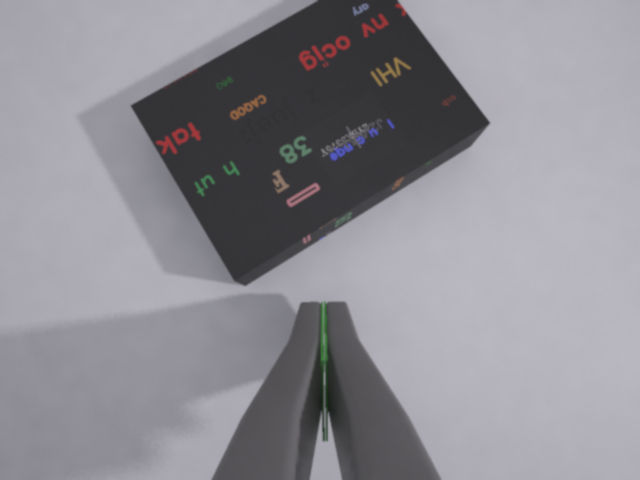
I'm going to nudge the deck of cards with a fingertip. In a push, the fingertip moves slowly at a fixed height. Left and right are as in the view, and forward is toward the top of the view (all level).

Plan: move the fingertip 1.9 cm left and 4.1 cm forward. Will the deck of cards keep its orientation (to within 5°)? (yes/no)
no

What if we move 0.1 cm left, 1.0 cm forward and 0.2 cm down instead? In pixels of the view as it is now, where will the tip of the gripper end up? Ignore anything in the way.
(319, 302)

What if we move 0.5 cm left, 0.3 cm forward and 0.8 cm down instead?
(309, 325)

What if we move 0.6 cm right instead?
(344, 334)
